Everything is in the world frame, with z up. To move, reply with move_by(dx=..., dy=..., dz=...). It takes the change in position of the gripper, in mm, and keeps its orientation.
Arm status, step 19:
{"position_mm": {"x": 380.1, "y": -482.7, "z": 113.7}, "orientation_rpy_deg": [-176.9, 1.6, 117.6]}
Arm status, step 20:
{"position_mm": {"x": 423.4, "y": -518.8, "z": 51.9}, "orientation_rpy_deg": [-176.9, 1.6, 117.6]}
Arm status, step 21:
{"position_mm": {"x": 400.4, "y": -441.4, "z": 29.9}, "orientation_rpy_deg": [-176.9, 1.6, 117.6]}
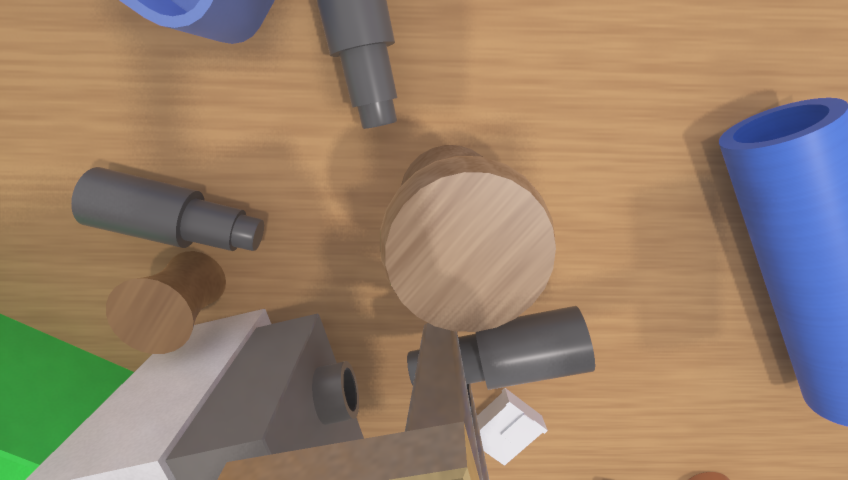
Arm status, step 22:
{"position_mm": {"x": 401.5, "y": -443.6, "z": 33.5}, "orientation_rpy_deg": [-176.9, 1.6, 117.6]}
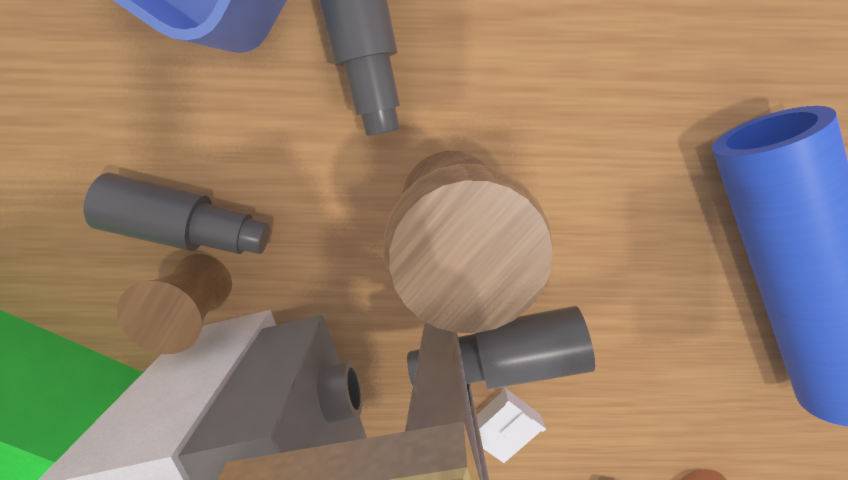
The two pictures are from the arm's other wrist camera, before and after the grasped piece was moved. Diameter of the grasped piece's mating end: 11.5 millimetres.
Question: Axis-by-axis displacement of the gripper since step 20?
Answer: {"x": -21.9, "y": 75.2, "z": -18.4}
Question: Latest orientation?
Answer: [-176.9, 1.6, 117.6]
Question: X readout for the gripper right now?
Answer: 401.5
